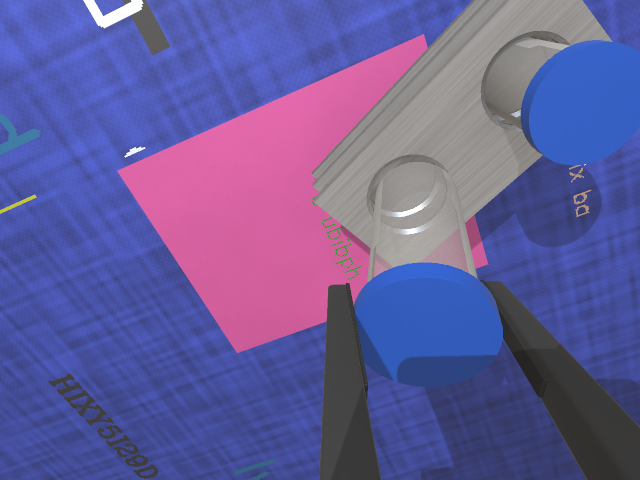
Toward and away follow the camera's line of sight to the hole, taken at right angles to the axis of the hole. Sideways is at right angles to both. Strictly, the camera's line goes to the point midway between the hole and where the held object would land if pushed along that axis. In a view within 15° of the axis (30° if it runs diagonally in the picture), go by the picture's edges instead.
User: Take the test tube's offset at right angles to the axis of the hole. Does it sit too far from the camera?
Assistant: No.

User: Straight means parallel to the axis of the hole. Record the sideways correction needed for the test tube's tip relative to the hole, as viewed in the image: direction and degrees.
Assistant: Left, 12°

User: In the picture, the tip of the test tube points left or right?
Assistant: right
